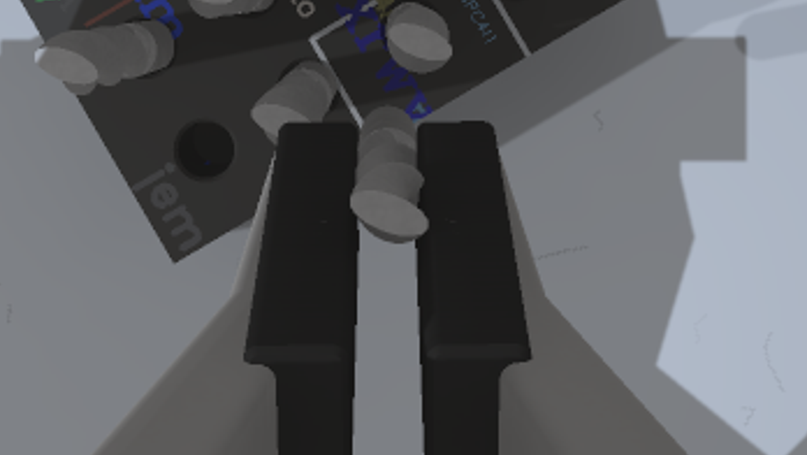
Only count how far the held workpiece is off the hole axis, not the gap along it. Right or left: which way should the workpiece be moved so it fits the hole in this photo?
left

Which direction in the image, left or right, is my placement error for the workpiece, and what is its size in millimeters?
Right, 23.2 mm

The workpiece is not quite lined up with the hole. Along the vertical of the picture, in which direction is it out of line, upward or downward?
Upward

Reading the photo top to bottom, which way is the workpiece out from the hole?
Toward the top

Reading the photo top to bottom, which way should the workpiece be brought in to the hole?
Toward the bottom
